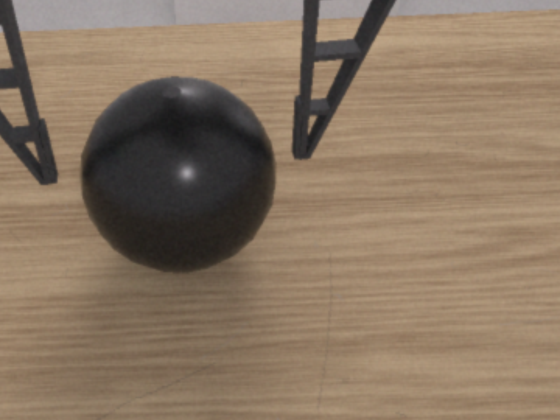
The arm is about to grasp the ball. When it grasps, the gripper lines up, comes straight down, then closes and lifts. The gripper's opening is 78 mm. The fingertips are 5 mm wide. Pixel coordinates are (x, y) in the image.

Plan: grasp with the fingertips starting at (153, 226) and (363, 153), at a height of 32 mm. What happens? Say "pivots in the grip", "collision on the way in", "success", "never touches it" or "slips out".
collision on the way in
